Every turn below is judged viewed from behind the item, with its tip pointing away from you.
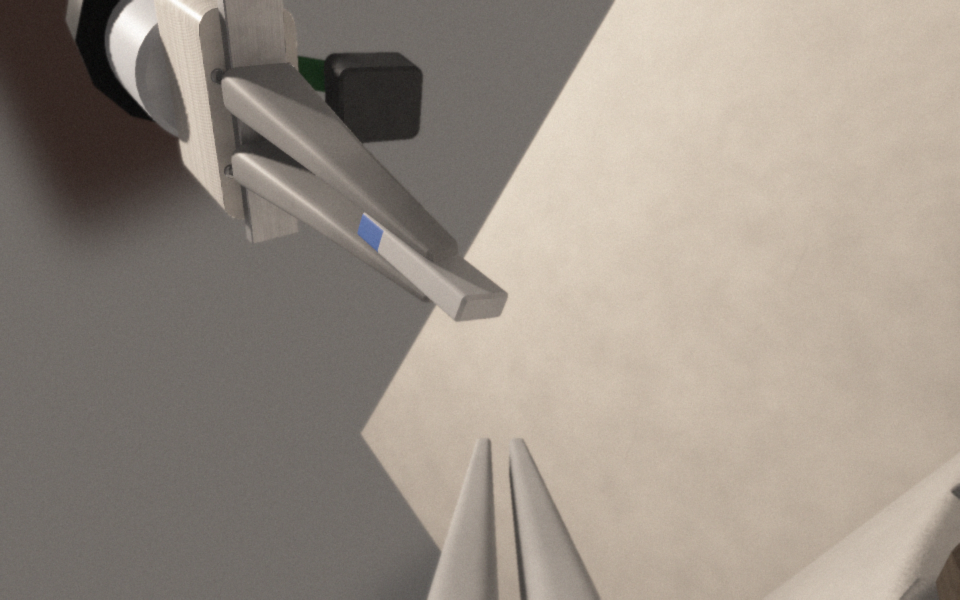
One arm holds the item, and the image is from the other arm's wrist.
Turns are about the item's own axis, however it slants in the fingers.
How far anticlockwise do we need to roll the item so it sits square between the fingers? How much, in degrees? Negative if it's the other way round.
-17
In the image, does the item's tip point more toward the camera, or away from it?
Toward
